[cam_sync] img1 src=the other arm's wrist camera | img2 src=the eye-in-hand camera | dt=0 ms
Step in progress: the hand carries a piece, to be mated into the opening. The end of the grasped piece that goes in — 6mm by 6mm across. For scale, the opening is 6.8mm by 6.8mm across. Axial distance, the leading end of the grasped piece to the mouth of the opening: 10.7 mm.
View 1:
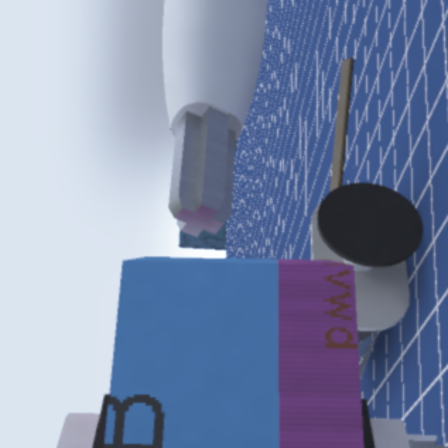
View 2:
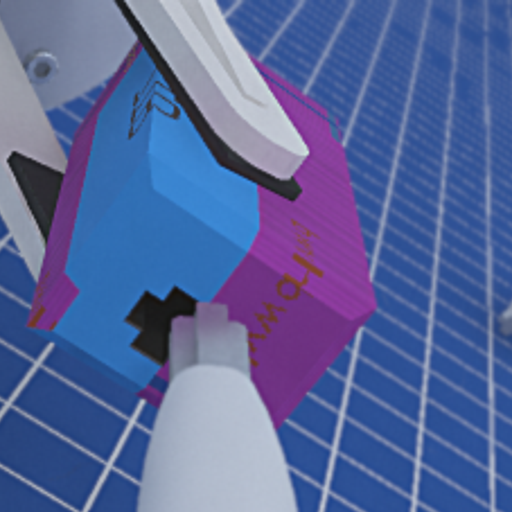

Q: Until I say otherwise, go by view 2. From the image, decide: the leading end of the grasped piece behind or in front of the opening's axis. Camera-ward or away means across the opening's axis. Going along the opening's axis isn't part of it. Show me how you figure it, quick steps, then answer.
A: View 2: tip at (207, 329), opening at (168, 326)
View 1: tip at (199, 221), opening at (256, 309)
Let g be the gap along the axis, d the offset away from view 2's camera, and s the offset to the right in view 2
s ≈ 3.3 mm
In view 2 it looks 0.0 mm out along the axis: 0.41 g + 0.91 d - 0.03 s = 0.0
In view 1 it looks 8.9 mm out along the axis: 0.84 g - 0.3 d - 0.46 s = 8.9
Solving: g = 10.7 mm, d = -4.7 mm
So: in front
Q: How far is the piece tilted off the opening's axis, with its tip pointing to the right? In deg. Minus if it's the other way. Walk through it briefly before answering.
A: Tip at (207, 329)
20 mm back along its center line: (211, 456)
If it were straight, that would be at (205, 446)
The difference has a component of 6.7 px to the right
At about 14.04 px/mm, that's 6.7 / 14.04 = 0.5 mm
Its rear end leans asin(0.5 / 20) = 1° that way, so its tip points to the left
So: -1
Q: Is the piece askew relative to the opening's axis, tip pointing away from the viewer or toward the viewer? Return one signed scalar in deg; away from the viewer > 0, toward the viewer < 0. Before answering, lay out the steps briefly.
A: If it were straight, the piece would be seen about 24° from end-on
It's seen about 27° from end-on
Its rear end leans 27 - 24 = 3° away from the viewer, so its tip points toward the viewer
So: -3
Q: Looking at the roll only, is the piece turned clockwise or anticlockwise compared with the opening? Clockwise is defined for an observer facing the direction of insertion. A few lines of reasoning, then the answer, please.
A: Across its tip, its midline runs from (178, 326) to (235, 332)
Matched to the opening, that would run from (183, 314) to (230, 343)
So it's rolled about 28° anticlockwise
So: anticlockwise
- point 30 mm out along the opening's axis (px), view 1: (258, 83)
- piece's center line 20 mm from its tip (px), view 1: (209, 85)
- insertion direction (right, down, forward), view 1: [-0.01, 0.85, -0.52]
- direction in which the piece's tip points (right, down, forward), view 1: [-0.03, 0.83, -0.56]
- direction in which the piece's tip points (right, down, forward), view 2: [-0.03, -0.57, 0.82]
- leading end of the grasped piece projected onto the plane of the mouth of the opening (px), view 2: (208, 278)
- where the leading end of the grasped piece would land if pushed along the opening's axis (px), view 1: (194, 309)
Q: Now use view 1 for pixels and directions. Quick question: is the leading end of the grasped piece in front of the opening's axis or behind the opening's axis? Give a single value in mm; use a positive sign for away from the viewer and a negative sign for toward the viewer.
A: 0.3
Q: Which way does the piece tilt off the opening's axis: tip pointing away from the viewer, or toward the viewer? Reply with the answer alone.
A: toward
